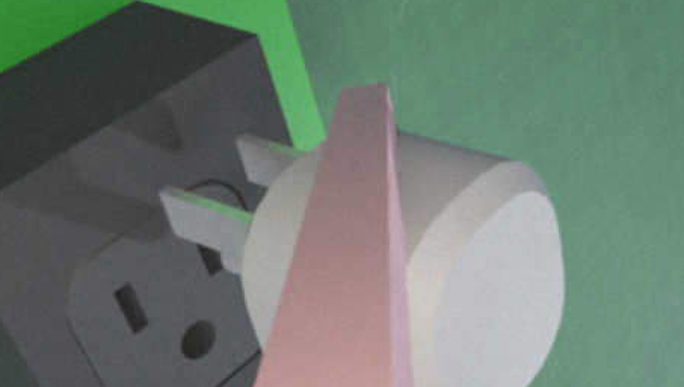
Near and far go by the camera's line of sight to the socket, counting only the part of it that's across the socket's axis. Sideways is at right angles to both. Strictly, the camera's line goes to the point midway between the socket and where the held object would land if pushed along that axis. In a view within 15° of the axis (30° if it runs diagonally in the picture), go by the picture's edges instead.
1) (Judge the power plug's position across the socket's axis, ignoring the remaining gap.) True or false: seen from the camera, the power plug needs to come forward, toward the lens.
False
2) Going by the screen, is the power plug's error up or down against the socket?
The error is up on the screen.
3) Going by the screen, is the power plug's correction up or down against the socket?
The correction is down on the screen.
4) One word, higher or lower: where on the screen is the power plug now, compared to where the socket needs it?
higher
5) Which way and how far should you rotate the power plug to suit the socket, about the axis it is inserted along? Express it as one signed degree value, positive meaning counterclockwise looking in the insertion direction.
+2°
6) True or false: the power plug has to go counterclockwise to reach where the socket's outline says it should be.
True.
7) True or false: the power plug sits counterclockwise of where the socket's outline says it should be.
False.
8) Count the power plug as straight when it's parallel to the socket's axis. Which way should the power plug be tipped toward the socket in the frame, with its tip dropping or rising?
rising
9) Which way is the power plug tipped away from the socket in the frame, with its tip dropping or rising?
dropping
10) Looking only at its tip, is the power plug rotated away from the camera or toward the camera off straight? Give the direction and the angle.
Toward the camera, 2°
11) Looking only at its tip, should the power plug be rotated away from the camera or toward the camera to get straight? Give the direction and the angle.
Away from the camera, 2°
